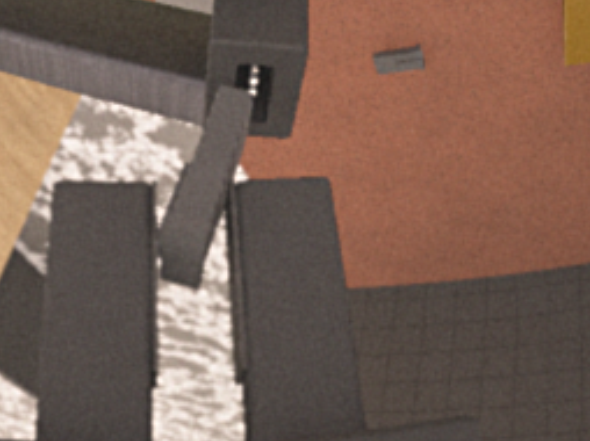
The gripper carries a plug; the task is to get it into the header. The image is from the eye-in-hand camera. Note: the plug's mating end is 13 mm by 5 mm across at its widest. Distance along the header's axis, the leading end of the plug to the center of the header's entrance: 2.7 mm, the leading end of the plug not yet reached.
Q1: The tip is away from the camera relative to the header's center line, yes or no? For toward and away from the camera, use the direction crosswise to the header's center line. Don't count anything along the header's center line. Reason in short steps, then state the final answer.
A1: Tip at [232, 116], header at [252, 94]
Gap along the axis ≈ 2.7 mm
Pushed straight in, it lands at [234, 102]
Its miss has a component of 8.8 px away from the camera
Scale that way ≈ 4.18 px/mm
Offset = 8.8 / 4.18 = 2.1 mm
Answer: Yes
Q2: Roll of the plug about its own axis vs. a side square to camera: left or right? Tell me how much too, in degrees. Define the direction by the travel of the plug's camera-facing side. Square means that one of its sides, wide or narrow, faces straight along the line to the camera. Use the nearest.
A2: Left, 7°
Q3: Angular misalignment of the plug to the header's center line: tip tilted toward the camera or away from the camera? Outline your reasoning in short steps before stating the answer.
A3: If it were straight, the plug would be seen about 53° from end-on
It's seen about 50° from end-on
Its back end leans 53 - 50 = 3° toward the camera, so its tip points away from the camera
Answer: Away
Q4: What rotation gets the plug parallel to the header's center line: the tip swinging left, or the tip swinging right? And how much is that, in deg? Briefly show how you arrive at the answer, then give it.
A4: Tip at [232, 116]
20 mm back along its center line: [194, 225]
If it were straight, that would be at [221, 235]
The difference has a component of 28.3 px left
At about 7.72 px/mm, that's 28.3 / 7.72 = 3.7 mm
Its back end leans asin(3.7 / 20) = 11° that way, so its tip points right
Answer: Left, 11°
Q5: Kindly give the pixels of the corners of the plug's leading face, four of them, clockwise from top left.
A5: [220, 83], [254, 91], [244, 147], [212, 139]
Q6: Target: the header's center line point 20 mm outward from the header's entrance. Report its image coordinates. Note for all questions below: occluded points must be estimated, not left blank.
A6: [244, 211]
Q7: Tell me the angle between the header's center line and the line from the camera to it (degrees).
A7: 51°
